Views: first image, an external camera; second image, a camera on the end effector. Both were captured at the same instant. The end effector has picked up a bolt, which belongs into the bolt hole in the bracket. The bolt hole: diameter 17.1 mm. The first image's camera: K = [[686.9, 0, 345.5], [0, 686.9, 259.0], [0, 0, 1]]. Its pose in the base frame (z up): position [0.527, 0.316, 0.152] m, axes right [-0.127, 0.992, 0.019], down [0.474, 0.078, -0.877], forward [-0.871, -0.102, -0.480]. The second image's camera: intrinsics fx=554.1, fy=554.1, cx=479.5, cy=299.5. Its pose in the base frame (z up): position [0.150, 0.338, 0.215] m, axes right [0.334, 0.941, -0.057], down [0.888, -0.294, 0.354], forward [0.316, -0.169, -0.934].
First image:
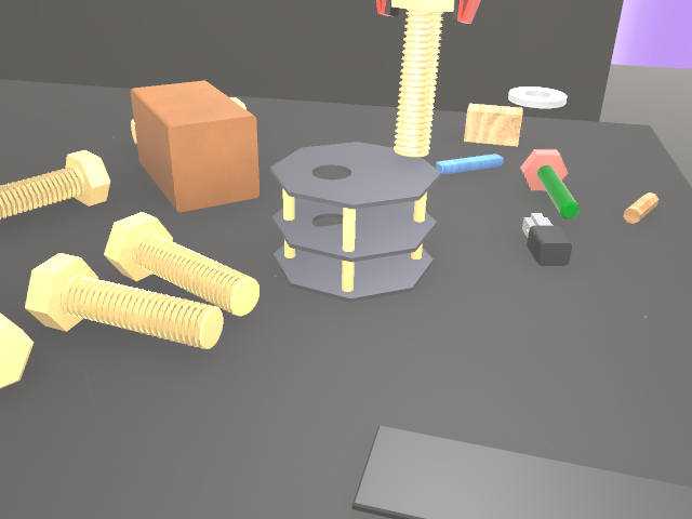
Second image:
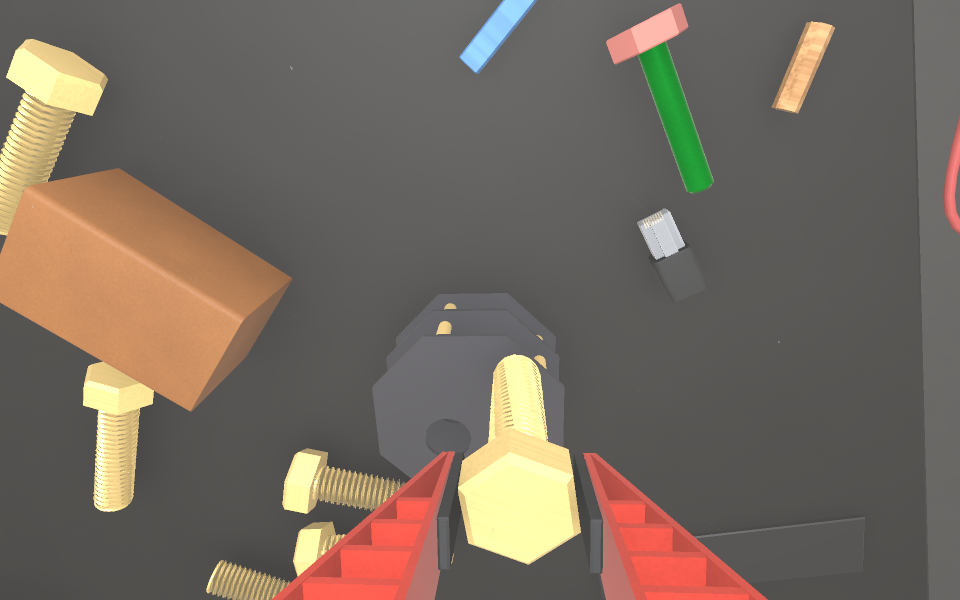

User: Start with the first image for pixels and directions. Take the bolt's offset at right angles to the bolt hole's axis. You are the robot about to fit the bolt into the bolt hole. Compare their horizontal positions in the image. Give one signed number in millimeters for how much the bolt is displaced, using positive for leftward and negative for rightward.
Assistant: -34.1 mm

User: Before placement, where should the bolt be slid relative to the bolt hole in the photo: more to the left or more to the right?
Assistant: It should be slid more to the left.

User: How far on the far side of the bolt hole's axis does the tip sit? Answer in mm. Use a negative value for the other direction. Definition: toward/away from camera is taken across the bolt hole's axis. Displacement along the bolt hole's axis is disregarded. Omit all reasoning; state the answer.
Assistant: +16.6

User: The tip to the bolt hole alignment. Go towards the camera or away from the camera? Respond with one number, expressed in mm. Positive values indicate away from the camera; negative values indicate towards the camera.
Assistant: -16.6

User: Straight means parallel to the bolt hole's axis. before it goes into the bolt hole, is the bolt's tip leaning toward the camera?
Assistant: yes
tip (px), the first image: (411, 152)
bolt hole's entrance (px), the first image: (331, 172)
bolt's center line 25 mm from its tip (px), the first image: (416, 95)
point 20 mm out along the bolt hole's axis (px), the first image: (332, 126)
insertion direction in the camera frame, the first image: [-0.02, 0.88, 0.48]
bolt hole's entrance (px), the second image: (448, 438)
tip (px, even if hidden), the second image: (516, 375)
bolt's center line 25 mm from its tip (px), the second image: (517, 410)
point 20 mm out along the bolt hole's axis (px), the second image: (441, 474)
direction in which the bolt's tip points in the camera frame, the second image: [0.06, -0.28, 0.96]
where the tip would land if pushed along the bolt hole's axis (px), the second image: (516, 369)
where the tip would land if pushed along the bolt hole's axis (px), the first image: (410, 161)
